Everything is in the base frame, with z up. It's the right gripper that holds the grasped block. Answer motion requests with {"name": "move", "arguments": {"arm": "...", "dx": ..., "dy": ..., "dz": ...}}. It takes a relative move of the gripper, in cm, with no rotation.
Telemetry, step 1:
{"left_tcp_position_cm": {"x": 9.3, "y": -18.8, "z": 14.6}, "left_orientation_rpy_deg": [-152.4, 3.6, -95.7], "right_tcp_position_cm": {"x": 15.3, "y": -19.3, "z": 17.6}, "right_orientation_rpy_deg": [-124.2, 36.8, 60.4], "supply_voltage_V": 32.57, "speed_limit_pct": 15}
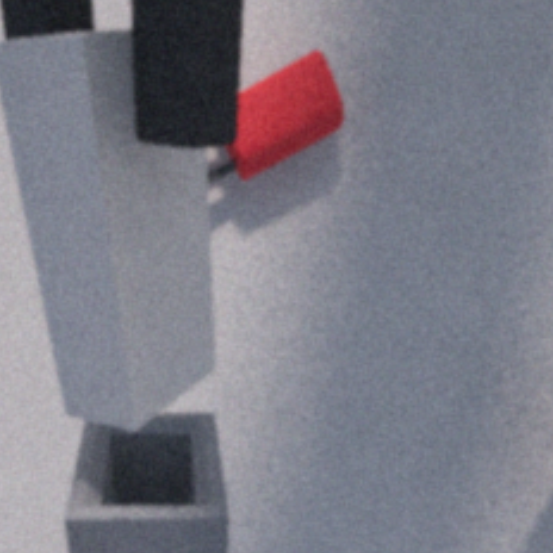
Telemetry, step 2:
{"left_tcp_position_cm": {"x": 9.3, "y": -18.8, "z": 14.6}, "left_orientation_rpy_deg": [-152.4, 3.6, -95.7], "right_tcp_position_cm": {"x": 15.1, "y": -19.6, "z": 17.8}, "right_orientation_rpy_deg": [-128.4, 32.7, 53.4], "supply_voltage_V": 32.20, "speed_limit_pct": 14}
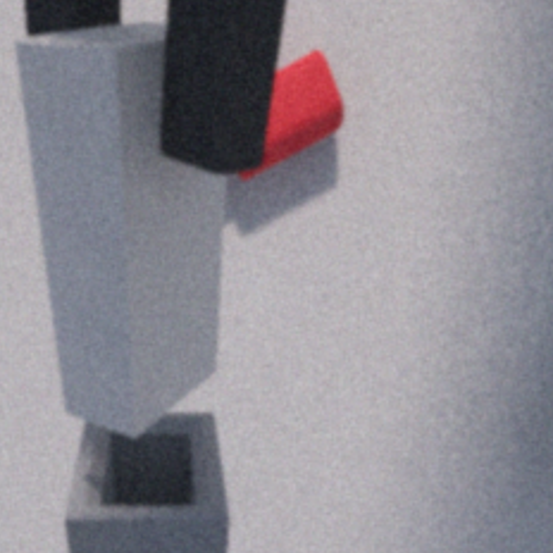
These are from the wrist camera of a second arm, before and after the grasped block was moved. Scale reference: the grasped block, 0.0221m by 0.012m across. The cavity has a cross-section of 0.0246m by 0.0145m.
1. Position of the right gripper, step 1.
{"x": 15.3, "y": -19.3, "z": 17.6}
